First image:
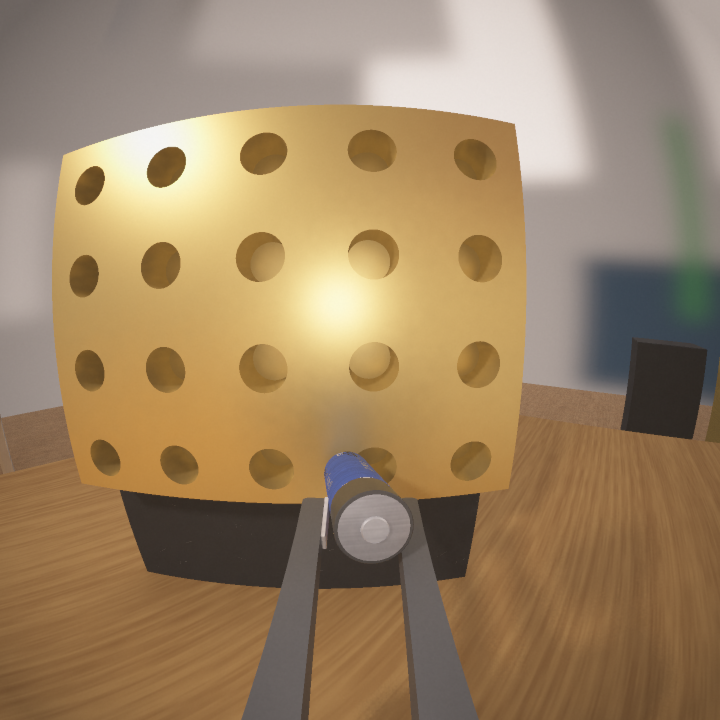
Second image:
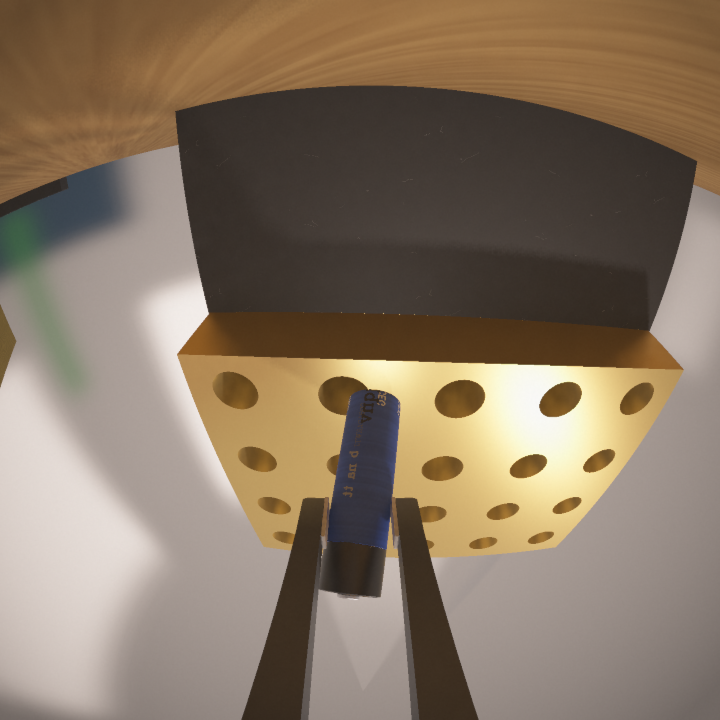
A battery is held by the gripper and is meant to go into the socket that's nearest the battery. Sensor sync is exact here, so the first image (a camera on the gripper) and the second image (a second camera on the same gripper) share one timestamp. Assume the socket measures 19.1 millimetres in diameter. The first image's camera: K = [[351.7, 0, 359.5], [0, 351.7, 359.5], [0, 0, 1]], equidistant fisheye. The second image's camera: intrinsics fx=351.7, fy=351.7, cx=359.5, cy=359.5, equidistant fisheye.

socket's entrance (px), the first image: (373, 468)
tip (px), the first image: (346, 473)
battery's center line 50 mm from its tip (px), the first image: (364, 509)
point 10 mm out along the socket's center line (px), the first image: (376, 479)
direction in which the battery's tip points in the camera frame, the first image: [-0.13, 0.12, 0.98]
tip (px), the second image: (374, 402)
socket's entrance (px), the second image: (344, 396)
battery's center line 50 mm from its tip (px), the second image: (355, 545)
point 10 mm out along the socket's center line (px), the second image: (341, 416)
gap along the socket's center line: 0.30 cm
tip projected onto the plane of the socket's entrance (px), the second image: (375, 396)
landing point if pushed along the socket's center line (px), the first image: (346, 470)

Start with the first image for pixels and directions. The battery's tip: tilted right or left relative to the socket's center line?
left

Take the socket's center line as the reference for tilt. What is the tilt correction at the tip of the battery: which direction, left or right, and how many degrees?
Right, 6°

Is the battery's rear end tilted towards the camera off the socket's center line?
yes

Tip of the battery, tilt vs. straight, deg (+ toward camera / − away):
-16°

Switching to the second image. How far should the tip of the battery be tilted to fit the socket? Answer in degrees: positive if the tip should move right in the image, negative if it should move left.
-3°

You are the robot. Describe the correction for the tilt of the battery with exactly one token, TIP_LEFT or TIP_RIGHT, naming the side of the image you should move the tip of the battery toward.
TIP_LEFT
